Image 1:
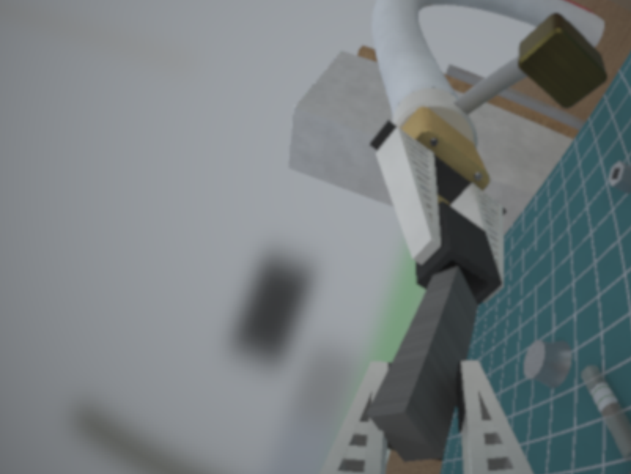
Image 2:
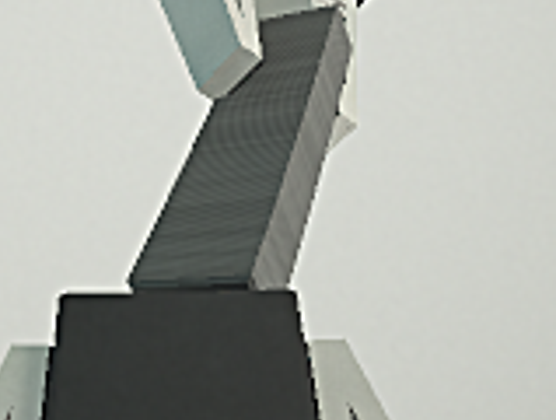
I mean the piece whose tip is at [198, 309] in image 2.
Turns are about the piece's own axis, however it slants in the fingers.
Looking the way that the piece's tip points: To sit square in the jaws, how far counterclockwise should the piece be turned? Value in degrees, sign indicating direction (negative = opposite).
-27.3
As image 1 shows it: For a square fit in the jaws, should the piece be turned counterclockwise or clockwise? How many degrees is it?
27.3° clockwise
